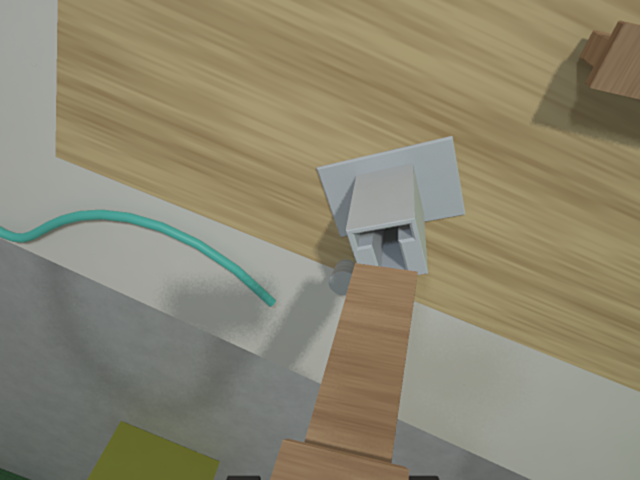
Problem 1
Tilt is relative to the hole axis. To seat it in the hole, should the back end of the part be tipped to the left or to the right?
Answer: right
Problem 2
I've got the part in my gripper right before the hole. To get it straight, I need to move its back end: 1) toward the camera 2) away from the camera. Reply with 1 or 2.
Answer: 1
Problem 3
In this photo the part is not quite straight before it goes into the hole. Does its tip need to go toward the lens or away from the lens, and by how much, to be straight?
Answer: Away from the lens, 8°
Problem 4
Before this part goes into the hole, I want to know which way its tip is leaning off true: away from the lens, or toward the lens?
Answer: Toward the lens
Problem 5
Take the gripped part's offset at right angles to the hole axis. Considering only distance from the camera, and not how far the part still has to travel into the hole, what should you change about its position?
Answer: Move it farther from the camera
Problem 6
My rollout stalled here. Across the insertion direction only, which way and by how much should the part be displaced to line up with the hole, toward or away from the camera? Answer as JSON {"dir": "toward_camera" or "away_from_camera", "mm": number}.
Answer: {"dir": "away_from_camera", "mm": 1.8}
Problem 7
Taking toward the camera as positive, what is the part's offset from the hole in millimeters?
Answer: 1.8 mm
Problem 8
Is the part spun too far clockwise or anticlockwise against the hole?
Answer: clockwise
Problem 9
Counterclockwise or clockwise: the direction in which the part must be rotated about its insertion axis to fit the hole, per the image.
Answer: counterclockwise
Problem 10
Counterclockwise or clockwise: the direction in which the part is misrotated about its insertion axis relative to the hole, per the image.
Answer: clockwise
